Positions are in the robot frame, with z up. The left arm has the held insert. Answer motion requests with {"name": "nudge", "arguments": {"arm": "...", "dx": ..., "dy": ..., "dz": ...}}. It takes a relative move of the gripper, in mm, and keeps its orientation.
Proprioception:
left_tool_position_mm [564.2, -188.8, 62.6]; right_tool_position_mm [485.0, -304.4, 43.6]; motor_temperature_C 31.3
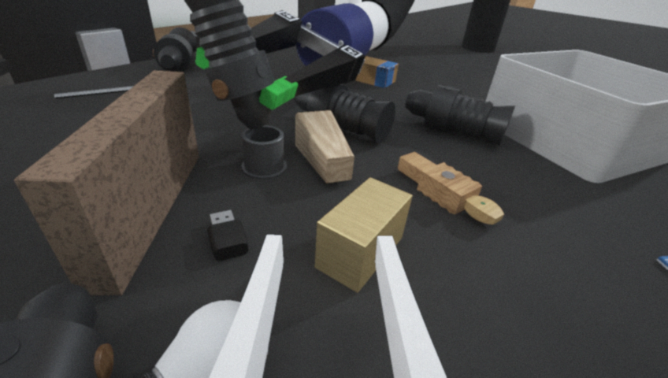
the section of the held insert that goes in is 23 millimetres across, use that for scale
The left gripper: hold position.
{"name": "nudge", "arguments": {"arm": "left", "dx": 0.0, "dy": 0.0, "dz": 0.0}}

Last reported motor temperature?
31.3 C
